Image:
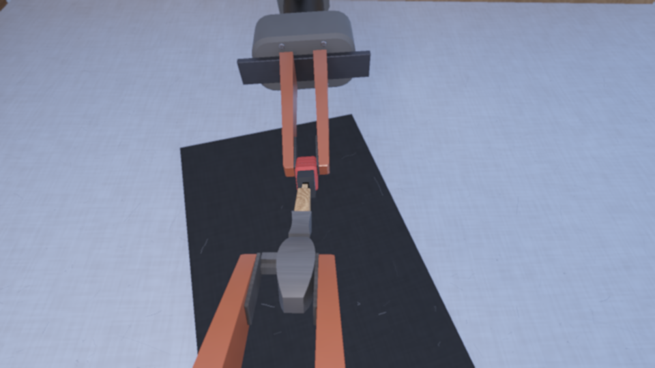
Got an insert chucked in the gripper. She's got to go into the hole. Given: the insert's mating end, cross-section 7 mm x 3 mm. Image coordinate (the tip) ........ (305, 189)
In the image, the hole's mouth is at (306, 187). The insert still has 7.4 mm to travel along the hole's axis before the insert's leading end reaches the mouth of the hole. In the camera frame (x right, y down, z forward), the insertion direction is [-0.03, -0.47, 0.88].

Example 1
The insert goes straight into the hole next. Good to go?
Not yet. Swing the insert's back end 4° closer to the camera, pivoting on its tip. Roll it 4° counterclockwise, as seen from its back end. Shift the insert 0.6 mm right and 3.2 mm farther from the camera. Then slide it straight in.
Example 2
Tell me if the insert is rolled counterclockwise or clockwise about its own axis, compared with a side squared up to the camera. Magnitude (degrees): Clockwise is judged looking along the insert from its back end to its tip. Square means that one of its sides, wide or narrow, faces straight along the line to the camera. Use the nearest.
6° counterclockwise
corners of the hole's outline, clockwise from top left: (302, 182), (308, 181), (309, 193), (303, 193)
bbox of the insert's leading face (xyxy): [302, 183, 307, 194]
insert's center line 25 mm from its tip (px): (302, 215)
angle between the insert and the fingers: 0°
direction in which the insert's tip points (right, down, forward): [0.00, -0.53, 0.85]
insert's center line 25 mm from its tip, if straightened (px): (303, 212)
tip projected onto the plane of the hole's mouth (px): (305, 183)
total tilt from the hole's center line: 5°
